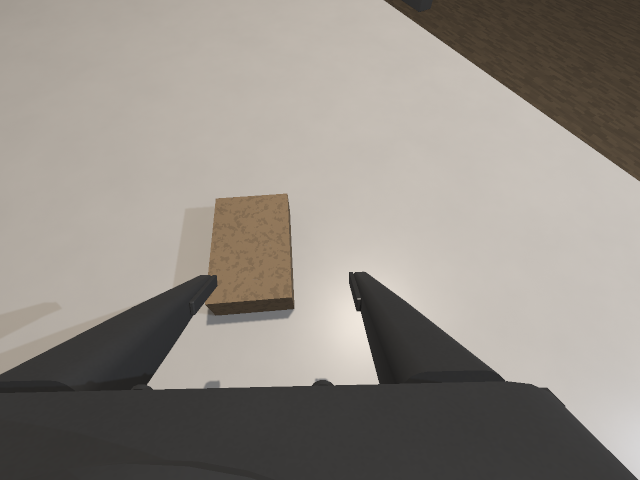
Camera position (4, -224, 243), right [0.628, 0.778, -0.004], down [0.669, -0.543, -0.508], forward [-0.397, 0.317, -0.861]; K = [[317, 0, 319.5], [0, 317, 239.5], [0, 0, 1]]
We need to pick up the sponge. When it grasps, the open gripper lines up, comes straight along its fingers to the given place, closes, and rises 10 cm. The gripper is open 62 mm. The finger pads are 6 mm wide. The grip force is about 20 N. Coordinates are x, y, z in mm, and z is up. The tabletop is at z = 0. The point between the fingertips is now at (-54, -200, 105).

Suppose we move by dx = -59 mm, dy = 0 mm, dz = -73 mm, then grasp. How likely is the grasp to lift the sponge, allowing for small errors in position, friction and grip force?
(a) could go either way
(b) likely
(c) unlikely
c

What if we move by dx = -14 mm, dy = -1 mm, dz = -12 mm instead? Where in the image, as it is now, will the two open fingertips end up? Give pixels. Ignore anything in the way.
(208, 270) and (327, 267)

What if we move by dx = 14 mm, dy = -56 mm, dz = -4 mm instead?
(116, 387) and (268, 383)

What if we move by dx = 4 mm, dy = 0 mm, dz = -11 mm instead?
(227, 294) and (351, 291)

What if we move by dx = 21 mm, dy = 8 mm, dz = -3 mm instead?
(258, 306) and (392, 303)
